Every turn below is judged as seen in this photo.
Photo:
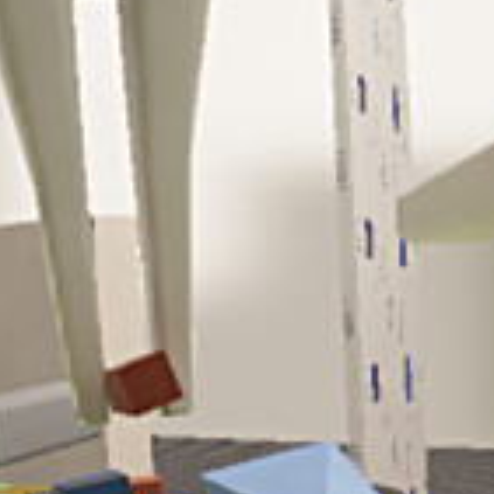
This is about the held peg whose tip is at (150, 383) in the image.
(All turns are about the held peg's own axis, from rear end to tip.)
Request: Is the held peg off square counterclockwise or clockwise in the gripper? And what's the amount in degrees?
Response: counterclockwise, 16.7°
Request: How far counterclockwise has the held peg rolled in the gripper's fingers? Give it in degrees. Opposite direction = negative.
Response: +16.7
